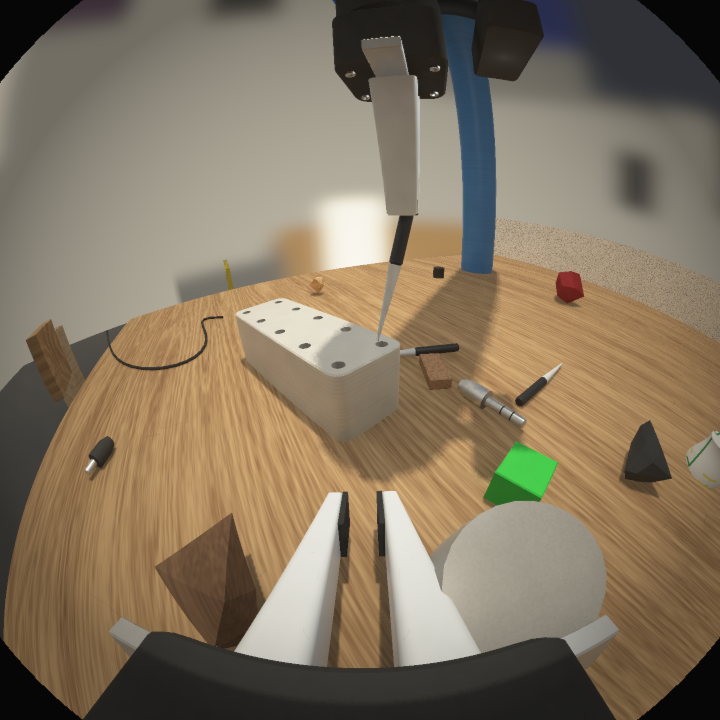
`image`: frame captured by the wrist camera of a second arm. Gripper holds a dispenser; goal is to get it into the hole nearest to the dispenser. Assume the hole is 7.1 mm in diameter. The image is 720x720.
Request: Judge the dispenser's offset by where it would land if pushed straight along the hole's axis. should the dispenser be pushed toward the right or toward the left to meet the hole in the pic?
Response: toward the right
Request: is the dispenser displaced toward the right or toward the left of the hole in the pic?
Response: toward the left
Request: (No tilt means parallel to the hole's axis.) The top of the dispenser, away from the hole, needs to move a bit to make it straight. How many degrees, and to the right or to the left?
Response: 14° to the left
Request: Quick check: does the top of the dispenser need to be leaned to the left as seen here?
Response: Yes.
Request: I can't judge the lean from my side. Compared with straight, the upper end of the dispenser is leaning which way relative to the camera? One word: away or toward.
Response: away
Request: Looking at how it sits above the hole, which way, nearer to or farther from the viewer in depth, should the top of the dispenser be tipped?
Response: Toward the viewer
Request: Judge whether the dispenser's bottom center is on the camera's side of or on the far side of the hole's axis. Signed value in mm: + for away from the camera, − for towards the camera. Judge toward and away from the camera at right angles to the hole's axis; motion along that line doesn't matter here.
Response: 0.6
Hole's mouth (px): (381, 344)
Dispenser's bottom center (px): (377, 340)
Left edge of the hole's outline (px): (375, 344)
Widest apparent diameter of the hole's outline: 13 px
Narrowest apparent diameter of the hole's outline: 6 px
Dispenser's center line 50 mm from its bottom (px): (398, 249)
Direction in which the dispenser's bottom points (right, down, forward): [-0.21, 0.92, 0.34]
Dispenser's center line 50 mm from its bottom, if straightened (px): (374, 247)
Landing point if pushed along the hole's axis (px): (377, 343)
